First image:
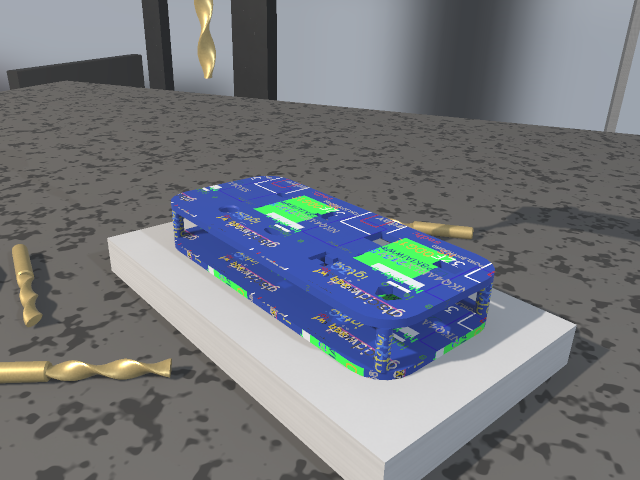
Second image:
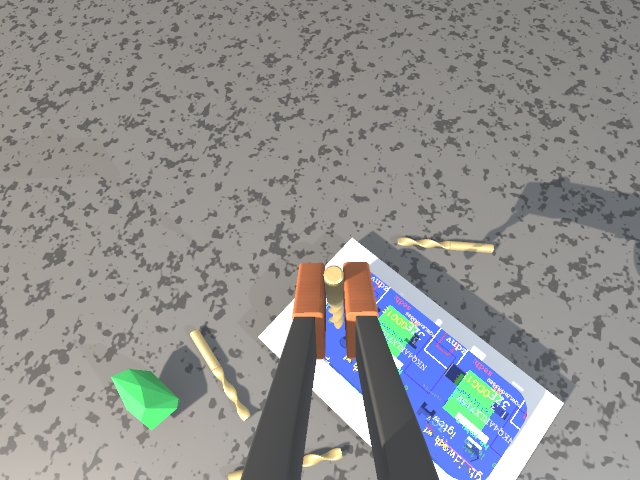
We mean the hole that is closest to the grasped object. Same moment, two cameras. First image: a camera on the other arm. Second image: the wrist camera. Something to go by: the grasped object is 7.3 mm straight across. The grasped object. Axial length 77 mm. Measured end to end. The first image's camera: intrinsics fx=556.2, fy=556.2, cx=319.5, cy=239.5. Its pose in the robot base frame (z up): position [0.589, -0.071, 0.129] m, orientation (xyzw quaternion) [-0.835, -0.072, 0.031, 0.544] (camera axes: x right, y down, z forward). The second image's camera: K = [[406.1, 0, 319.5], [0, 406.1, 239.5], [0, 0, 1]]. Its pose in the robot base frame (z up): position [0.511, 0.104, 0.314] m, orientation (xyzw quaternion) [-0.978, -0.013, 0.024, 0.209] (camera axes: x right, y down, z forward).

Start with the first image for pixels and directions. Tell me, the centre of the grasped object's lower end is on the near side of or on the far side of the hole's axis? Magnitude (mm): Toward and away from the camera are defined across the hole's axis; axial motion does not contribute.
Far side, 1.9 mm

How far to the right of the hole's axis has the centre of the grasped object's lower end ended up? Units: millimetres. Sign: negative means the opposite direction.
-6.0

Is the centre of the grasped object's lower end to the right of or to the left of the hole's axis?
Left
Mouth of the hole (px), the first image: x=229, y=209
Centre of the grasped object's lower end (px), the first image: x=208, y=77
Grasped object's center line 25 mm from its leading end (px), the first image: x=204, y=10
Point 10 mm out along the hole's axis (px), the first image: x=228, y=187
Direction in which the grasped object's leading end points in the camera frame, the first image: [-0.02, 0.92, 0.40]
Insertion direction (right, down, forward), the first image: [-0.03, 0.91, 0.41]
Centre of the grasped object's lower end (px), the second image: x=336, y=322
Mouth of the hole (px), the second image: x=346, y=341
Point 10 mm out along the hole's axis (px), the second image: x=346, y=338
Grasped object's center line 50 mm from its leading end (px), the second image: x=334, y=295
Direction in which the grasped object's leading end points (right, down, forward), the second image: [0.05, 0.41, 0.91]
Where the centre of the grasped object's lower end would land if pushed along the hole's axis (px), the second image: x=337, y=341
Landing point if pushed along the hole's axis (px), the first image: x=215, y=208
